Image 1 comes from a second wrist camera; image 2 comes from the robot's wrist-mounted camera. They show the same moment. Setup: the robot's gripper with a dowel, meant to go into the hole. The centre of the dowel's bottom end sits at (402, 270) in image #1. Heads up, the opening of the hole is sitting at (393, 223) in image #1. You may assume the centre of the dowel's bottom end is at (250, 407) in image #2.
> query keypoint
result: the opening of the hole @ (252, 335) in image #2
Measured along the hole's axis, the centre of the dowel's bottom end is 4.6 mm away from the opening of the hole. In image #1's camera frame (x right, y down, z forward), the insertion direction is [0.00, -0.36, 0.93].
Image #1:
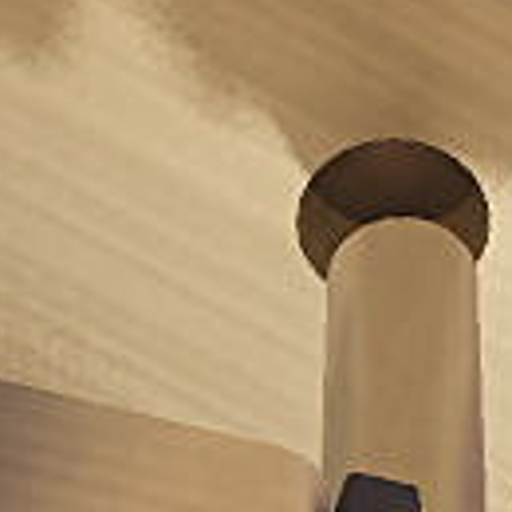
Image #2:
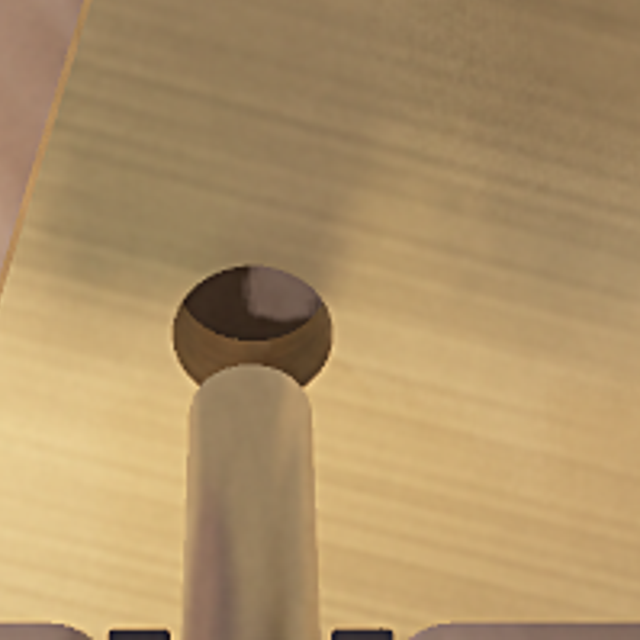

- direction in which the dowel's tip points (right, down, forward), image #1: [0.00, -0.36, 0.93]
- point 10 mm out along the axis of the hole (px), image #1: (392, 374)
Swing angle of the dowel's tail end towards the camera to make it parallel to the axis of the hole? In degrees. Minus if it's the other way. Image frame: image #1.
0
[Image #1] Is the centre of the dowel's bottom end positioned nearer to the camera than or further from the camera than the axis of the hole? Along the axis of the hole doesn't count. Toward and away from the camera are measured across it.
nearer
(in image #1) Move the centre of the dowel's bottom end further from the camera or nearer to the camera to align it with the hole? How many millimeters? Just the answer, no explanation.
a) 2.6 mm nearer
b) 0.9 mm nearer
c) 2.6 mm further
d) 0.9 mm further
d
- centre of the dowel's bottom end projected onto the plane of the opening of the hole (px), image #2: (250, 352)
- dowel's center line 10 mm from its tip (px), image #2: (250, 541)
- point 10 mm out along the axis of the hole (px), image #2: (252, 458)
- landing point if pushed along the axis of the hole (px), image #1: (402, 203)
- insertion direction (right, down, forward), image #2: [0.00, -0.38, 0.92]
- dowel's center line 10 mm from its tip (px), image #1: (402, 432)
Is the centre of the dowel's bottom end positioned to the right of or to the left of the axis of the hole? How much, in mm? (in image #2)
left, 0.1 mm
